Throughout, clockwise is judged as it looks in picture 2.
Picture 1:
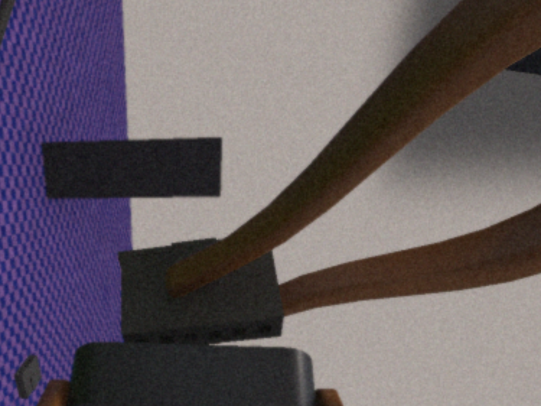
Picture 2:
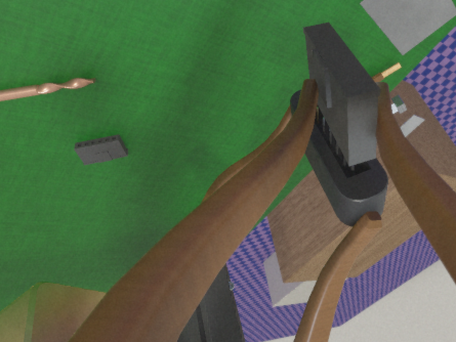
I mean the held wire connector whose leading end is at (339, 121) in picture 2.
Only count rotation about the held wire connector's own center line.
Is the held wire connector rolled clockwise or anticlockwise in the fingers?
anticlockwise
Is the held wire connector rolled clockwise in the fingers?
no
